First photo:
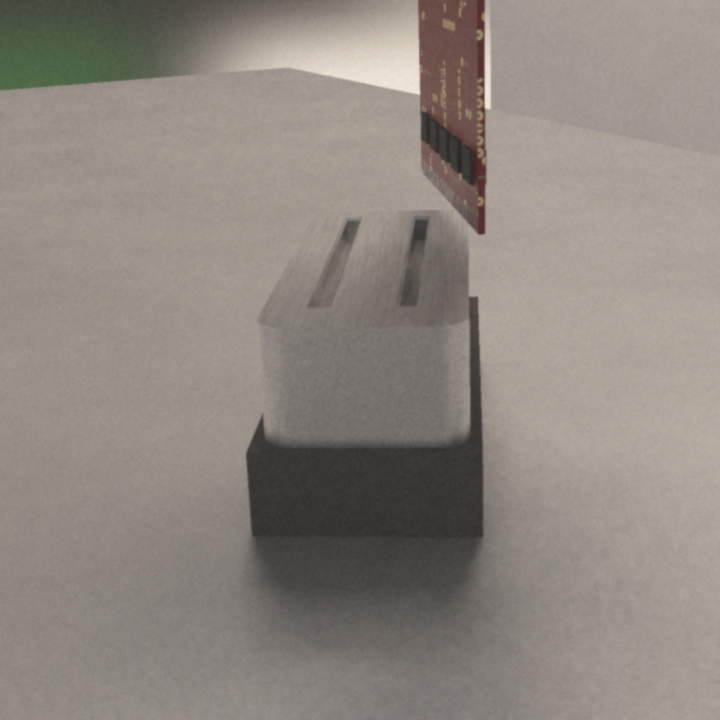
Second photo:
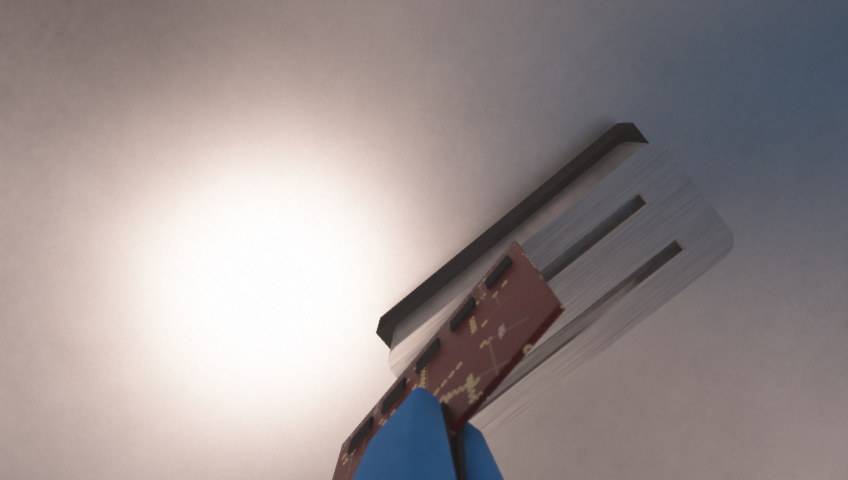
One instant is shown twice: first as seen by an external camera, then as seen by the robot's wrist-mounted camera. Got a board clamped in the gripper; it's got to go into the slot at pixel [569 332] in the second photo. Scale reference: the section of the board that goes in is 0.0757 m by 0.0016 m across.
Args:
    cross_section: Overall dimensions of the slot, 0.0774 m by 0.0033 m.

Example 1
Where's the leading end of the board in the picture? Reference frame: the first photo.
(449, 199)

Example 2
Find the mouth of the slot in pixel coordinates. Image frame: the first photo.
(338, 256)

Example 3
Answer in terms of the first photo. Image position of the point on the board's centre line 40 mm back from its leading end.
(447, 27)

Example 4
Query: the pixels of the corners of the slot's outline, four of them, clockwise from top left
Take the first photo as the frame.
(347, 218), (360, 217), (327, 306), (310, 306)

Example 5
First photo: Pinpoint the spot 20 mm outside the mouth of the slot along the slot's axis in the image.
(334, 165)

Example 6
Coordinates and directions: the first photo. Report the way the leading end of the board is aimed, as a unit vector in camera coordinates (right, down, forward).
[0.04, 0.95, 0.32]

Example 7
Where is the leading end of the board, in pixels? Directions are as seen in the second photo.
(427, 346)

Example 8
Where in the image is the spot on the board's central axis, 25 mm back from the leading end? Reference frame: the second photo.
(427, 381)

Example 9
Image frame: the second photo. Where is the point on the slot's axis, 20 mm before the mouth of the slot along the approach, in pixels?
(585, 356)

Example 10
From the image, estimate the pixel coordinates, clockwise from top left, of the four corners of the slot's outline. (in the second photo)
(460, 410), (676, 241), (683, 250), (467, 418)

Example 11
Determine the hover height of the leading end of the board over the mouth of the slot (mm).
5.4 mm

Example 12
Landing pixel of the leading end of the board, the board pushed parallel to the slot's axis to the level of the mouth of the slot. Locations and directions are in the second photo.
(428, 340)

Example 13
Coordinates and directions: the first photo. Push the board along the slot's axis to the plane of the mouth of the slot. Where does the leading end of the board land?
(449, 222)

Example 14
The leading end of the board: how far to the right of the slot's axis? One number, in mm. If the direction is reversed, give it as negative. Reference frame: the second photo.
-38.9

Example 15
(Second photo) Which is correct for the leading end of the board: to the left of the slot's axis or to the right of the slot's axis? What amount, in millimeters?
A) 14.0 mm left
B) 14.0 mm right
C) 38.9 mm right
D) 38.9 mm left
D

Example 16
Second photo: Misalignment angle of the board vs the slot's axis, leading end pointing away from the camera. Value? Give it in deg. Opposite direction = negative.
0

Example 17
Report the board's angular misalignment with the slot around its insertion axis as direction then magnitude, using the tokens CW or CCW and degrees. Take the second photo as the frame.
CCW 11
